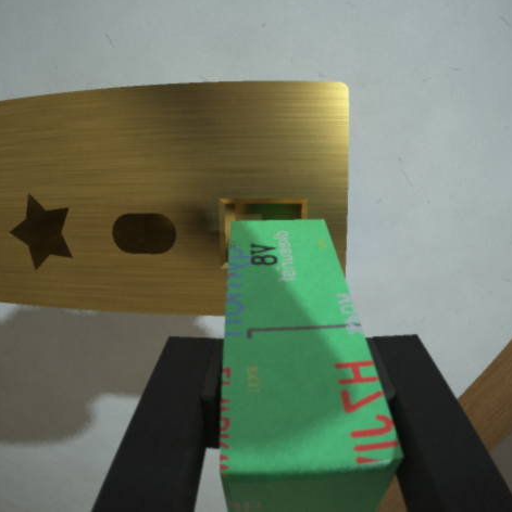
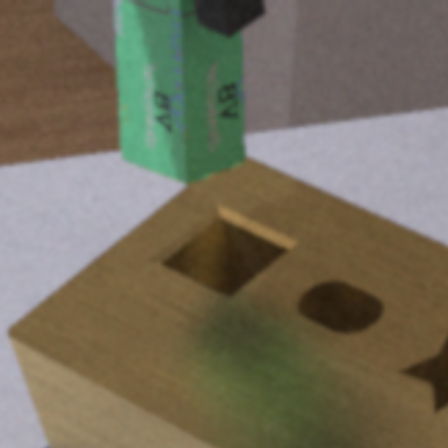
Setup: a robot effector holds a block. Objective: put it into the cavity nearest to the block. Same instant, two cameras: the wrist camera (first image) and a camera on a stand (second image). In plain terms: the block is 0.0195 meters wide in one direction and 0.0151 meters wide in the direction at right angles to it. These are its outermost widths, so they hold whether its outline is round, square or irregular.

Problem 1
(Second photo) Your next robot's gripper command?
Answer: Tilt the block's tail end 14° to the left and 14° nearer to the camera, pivoting on its leading end. Shift the block 3 mm to the right and 3 mm nearer to the camera. Then push it straight in.
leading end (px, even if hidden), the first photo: (276, 248)
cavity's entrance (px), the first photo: (263, 234)
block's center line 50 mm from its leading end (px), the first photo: (303, 453)
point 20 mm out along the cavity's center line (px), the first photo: (260, 251)
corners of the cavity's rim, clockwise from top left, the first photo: (224, 203), (302, 203), (301, 263), (225, 263)
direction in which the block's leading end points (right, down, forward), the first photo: [-0.06, -0.46, 0.89]
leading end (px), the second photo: (183, 164)
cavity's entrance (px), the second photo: (223, 251)
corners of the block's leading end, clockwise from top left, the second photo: (128, 162), (179, 143), (239, 165), (187, 185)
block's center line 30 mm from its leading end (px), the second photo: (178, 15)
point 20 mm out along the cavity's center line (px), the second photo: (200, 172)
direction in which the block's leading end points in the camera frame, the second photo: [0.10, 0.84, 0.53]
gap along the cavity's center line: 21 mm
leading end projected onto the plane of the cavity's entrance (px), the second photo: (208, 247)
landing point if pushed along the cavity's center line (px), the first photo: (276, 231)

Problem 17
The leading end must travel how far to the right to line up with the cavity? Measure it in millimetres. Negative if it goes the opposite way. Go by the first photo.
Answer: -4

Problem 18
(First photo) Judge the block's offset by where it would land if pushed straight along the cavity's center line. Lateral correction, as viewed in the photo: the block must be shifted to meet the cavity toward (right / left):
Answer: Left
